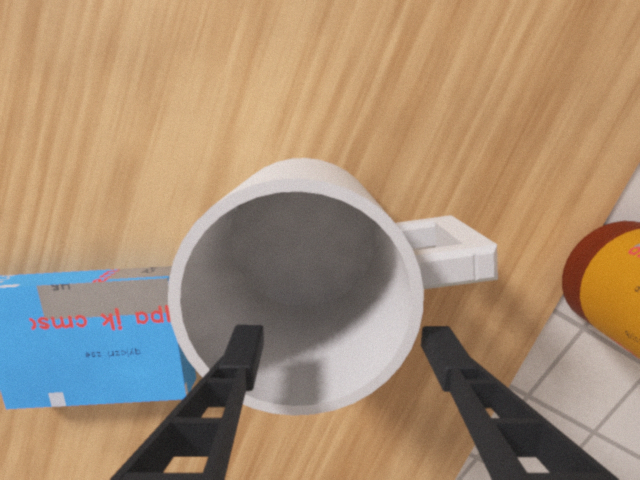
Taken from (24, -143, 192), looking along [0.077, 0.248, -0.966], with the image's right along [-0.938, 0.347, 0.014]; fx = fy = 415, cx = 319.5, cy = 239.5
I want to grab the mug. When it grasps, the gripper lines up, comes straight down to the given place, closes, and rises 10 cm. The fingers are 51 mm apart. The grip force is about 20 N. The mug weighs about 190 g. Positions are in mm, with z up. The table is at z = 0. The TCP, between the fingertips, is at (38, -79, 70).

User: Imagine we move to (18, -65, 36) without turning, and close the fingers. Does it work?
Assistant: Yes

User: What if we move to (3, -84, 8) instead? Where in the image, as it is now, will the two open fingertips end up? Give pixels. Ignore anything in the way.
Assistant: (346, 238) and (457, 239)

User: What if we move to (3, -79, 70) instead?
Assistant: (364, 300) and (523, 301)
